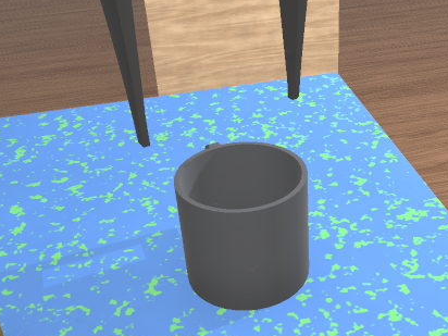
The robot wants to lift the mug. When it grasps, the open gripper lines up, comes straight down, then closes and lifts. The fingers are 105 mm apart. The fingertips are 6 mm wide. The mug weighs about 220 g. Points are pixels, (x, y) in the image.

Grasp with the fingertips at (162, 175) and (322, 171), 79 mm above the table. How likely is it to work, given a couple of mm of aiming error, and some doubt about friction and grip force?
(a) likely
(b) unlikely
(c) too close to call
c
